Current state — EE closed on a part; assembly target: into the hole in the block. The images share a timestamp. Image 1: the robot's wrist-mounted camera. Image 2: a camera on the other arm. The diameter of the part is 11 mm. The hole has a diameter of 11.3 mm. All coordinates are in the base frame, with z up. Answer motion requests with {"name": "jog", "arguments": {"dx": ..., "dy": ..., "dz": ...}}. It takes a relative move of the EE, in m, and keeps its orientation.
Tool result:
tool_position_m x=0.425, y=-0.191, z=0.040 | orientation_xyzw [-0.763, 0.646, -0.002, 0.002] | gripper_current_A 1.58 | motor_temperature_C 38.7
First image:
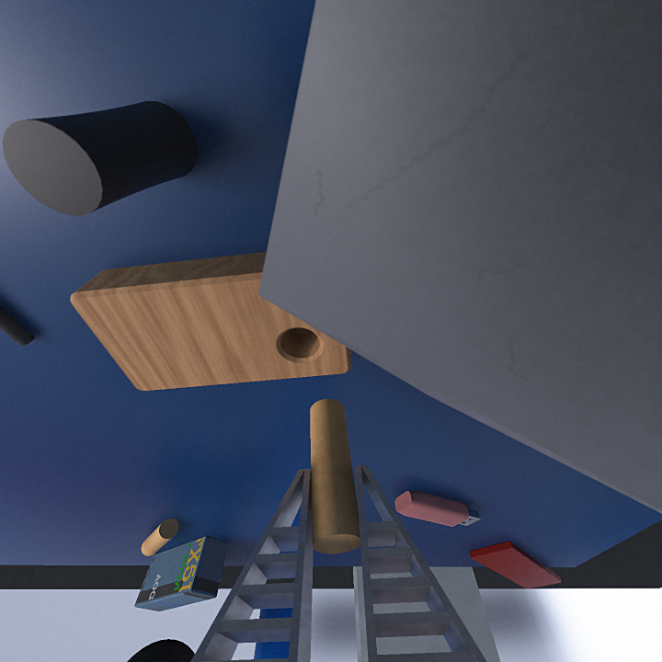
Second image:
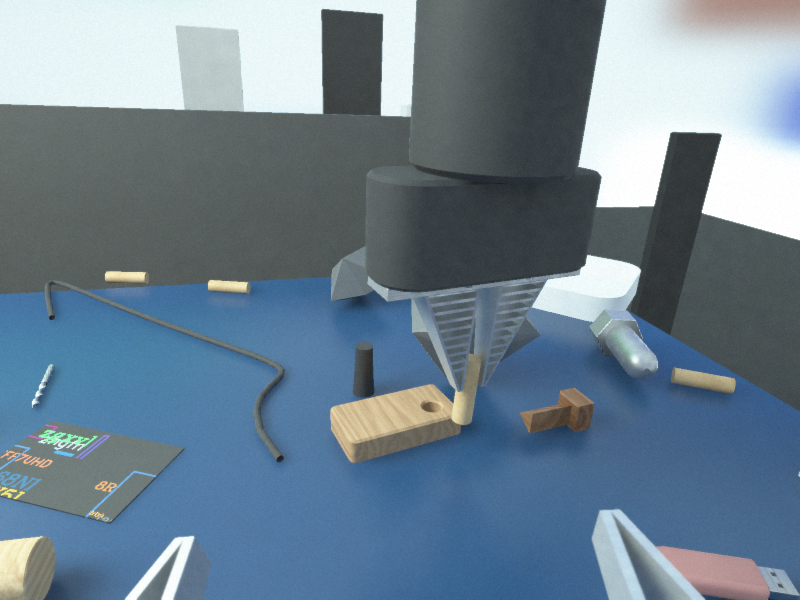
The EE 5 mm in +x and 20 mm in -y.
{"name": "jog", "arguments": {"dx": 0.005, "dy": -0.020, "dz": 0.000}}

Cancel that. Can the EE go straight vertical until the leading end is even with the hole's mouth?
{"name": "jog", "arguments": {"dx": 0.000, "dy": 0.000, "dz": -0.005}}
